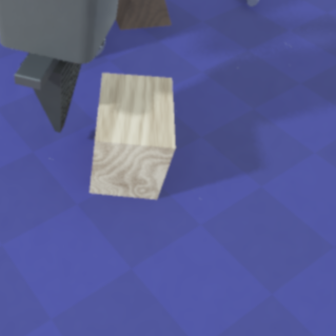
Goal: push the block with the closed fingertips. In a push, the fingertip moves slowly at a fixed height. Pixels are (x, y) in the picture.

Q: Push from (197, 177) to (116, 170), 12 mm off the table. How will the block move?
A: It slides, and turns clockwise by about 30° (seen from above).
